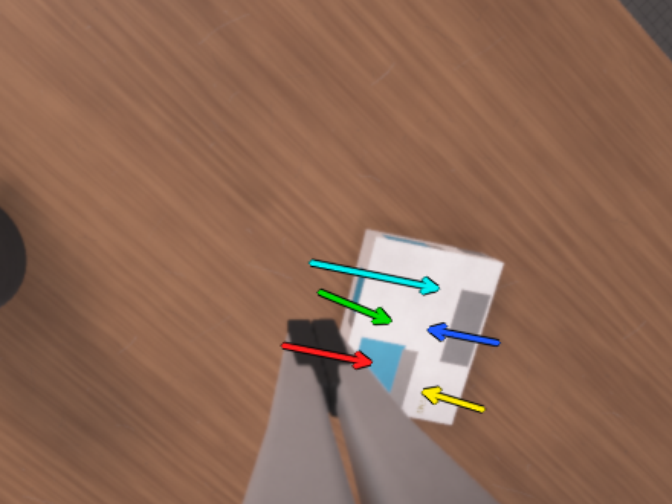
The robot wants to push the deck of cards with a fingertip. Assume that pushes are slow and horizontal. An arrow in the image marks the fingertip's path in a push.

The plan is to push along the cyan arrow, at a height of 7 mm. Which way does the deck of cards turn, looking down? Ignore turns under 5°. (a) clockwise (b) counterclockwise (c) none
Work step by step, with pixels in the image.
The push goes from [312, 262] to [435, 288].
In the image, it goes mostly right.
The center of mass is at [408, 326].
The push's line passes above the center of mass.
Pushing right, above the center of mass, turns it clockwise.
Answer: a
